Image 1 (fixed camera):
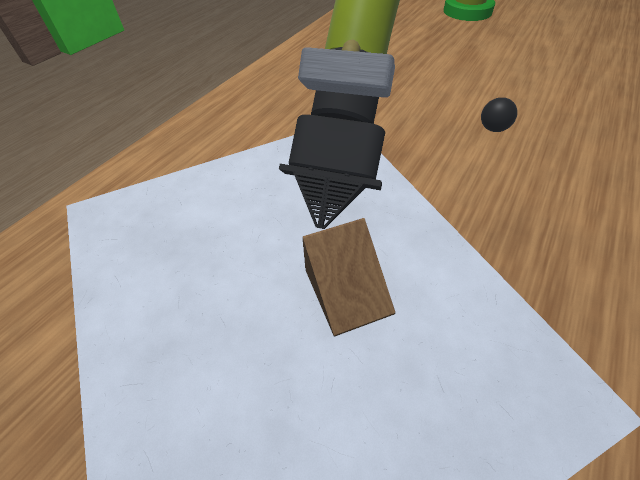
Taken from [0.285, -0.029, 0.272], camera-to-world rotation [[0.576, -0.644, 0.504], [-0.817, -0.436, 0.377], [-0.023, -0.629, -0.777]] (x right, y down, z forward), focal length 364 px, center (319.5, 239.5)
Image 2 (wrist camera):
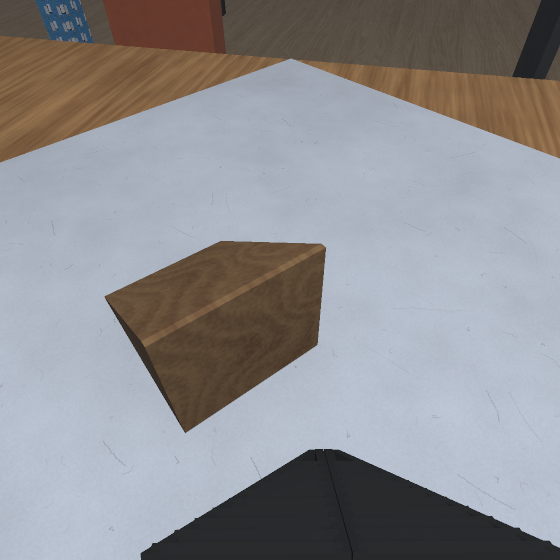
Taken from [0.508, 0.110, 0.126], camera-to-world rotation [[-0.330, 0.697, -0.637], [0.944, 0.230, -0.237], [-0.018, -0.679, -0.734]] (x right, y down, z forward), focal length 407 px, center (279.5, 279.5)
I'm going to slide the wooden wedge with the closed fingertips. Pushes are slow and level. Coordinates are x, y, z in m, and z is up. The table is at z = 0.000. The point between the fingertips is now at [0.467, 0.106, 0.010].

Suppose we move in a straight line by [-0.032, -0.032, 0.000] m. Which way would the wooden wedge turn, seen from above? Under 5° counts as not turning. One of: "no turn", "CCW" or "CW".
CCW
